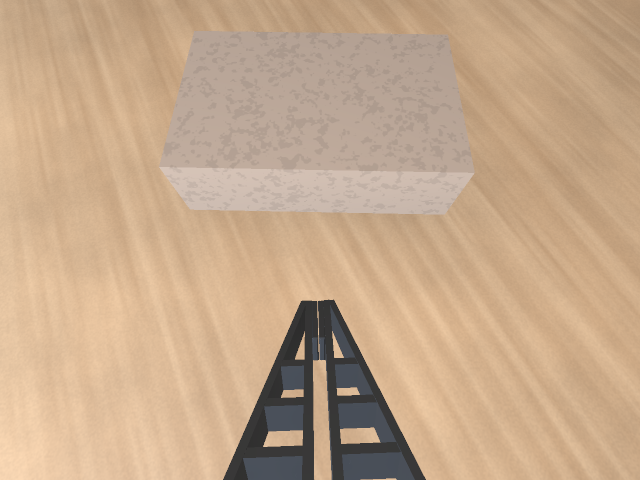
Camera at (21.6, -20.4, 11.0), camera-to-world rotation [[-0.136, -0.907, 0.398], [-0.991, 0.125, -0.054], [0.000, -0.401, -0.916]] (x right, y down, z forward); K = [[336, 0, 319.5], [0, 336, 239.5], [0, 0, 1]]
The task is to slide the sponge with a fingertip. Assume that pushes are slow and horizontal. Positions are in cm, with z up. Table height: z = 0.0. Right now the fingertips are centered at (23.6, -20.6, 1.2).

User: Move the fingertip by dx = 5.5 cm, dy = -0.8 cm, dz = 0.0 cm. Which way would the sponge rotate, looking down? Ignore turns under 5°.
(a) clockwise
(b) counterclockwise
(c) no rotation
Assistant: c
